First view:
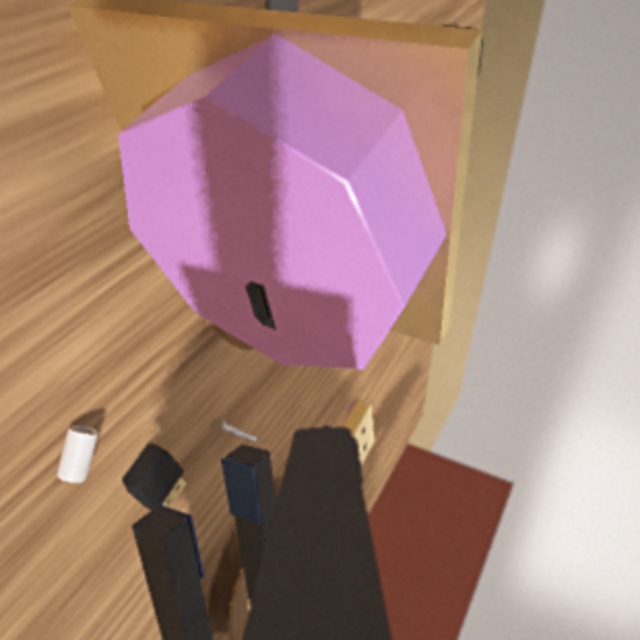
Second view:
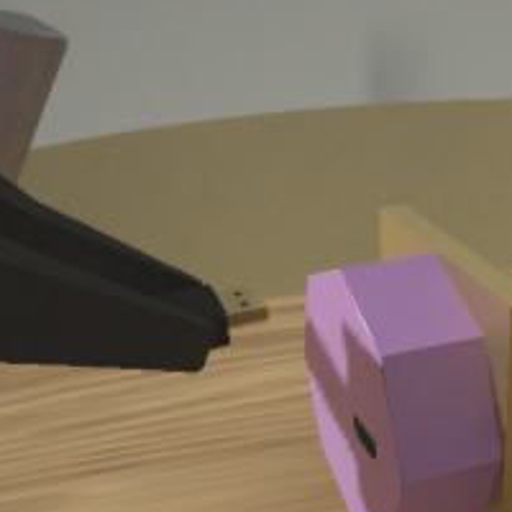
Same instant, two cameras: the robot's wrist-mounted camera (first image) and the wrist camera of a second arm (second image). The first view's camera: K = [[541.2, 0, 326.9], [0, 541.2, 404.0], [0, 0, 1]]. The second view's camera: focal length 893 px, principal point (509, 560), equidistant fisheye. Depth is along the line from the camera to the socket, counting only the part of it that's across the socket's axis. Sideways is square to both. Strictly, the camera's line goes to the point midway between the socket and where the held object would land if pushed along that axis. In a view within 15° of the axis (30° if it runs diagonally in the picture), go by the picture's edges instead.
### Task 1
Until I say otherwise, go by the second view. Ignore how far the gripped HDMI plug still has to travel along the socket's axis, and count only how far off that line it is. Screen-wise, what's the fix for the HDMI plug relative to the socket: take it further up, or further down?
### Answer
Take it further down on the screen.

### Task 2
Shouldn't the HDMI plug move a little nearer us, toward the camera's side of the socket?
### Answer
No

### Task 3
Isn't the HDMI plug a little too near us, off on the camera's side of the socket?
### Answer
Yes
